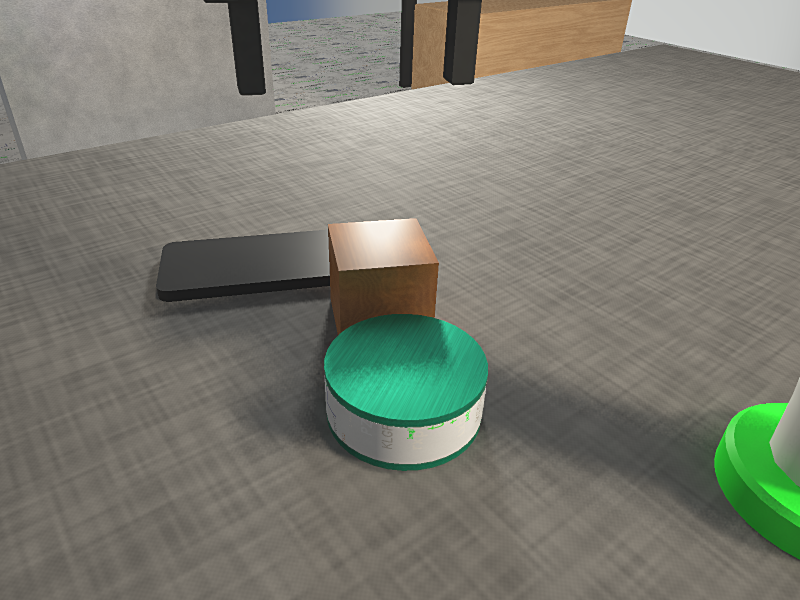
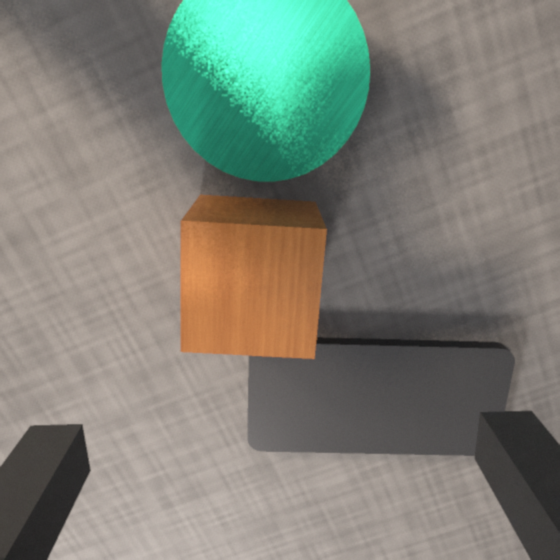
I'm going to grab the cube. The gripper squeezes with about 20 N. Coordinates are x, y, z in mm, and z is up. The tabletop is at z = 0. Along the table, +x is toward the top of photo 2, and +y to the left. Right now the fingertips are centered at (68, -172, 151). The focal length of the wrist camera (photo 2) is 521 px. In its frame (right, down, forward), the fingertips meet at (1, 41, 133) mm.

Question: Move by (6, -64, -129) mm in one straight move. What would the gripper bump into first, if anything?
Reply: The cube
